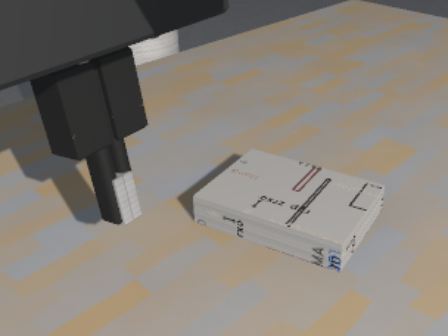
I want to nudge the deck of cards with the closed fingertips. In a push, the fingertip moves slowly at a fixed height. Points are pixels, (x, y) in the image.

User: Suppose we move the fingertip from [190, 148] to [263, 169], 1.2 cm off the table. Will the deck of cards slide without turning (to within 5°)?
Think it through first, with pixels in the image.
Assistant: In the image, it goes mostly right.
The center of mass is at [290, 203]. Projected to the push's height, it's at [291, 199].
The push's line passes above the center of mass.
Pushing right, above the center of mass, turns it clockwise.
Answer: No.
